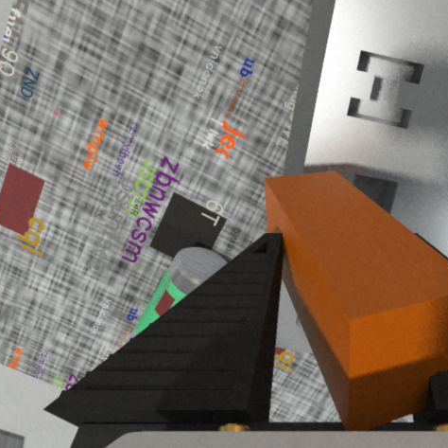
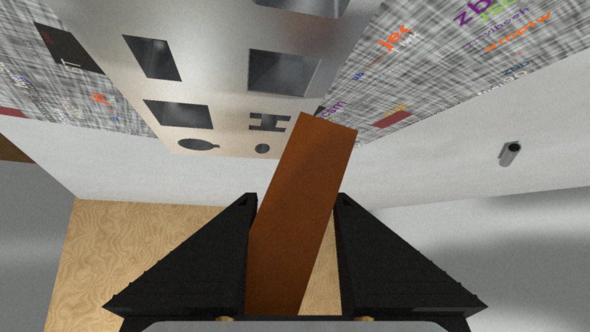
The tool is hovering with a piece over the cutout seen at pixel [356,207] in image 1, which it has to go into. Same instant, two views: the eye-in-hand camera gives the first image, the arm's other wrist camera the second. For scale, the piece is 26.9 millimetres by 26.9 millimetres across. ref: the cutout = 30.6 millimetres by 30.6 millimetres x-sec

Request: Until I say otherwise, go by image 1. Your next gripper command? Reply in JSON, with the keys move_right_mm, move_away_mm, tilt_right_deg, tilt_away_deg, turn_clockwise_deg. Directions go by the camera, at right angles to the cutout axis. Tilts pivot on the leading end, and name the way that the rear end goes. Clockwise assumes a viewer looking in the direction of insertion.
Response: {"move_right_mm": 22.4, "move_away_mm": 6.6, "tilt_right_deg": -22, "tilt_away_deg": 0, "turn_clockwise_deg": 12}
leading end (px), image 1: (301, 208)
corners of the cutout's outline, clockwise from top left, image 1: (330, 168), (397, 182), (381, 244), (316, 231)
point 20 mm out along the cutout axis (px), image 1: (357, 224)
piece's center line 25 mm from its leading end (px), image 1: (322, 236)
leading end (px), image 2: (325, 134)
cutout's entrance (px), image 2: (280, 76)
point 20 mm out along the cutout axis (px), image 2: (280, 113)
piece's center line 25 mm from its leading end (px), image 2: (308, 180)
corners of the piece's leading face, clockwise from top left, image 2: (300, 111), (358, 130), (345, 153), (299, 137)
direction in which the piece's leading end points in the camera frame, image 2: [0.36, -0.88, 0.30]
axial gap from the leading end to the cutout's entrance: 0.027 m
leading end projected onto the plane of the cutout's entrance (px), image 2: (322, 87)
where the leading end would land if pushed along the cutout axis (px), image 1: (308, 188)
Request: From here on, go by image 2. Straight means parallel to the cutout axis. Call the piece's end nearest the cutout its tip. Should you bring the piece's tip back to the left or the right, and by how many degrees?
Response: The left, 22°
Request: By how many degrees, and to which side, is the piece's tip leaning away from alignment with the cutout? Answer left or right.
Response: 22 degrees, right
